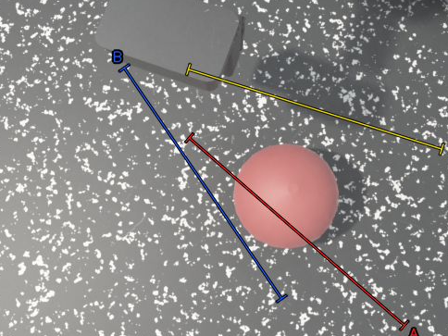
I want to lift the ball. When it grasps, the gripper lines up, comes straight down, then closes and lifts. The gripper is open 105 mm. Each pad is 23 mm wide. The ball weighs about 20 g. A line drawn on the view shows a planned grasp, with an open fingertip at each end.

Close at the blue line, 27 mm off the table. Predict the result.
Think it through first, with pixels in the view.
Open fingertips: [124, 68] and [281, 298]
Way in: clear.
The fingers overlap it by 9 mm from their tips.
They only catch its edge, so the first finger pushes it aside.
Answer: A finger catches its edge, and pushes it aside.
